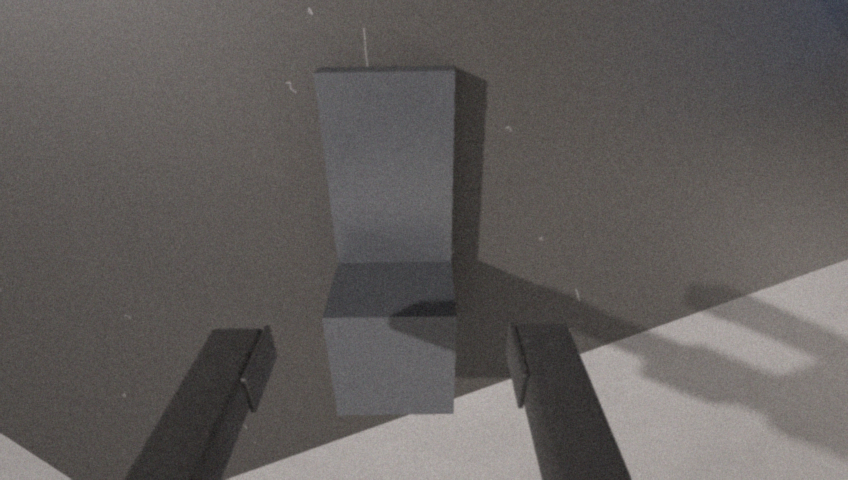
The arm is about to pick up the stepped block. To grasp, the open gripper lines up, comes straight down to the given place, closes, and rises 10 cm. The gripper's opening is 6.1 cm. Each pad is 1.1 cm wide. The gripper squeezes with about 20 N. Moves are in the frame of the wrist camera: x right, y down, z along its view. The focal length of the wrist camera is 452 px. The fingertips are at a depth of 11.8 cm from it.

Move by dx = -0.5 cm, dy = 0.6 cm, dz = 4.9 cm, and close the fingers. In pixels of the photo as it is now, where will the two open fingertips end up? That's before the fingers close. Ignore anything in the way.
[303, 326] and [467, 323]

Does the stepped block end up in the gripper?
Yes
